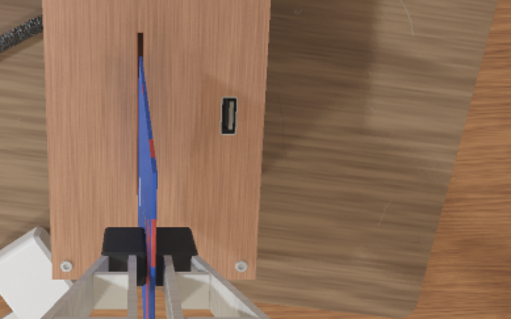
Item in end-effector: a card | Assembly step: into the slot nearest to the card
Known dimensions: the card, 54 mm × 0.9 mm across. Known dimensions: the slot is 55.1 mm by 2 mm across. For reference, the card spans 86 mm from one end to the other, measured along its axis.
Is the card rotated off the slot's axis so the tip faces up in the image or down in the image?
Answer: up

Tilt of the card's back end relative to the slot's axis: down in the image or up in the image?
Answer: down

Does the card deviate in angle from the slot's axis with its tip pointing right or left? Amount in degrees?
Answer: left, 1.0°

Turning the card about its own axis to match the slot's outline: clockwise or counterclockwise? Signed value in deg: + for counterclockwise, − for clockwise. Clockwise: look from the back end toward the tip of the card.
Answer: 0.0

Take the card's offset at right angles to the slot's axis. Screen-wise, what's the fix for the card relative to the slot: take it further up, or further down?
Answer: Take it further up on the screen.

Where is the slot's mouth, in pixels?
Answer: (140, 115)

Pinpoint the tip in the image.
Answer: (139, 144)

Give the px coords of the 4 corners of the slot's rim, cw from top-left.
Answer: (137, 33), (143, 33), (142, 192), (137, 192)

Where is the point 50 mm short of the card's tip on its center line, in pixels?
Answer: (145, 218)

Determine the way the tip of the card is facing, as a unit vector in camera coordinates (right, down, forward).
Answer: [-0.02, -0.45, 0.89]

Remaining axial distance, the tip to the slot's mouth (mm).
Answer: Hard to tell from nearly end-on: probably 20 to 43 mm. A look from the side would settle it.

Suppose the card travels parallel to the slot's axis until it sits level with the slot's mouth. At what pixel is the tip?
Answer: (139, 130)
